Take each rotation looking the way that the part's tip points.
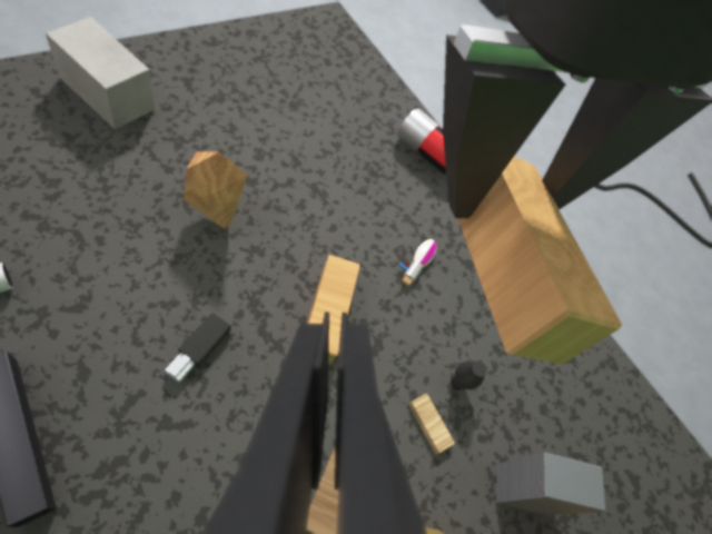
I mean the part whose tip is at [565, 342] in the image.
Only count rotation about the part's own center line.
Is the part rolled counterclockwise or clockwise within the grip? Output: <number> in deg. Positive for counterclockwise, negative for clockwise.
16

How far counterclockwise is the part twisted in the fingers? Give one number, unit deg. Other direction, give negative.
16
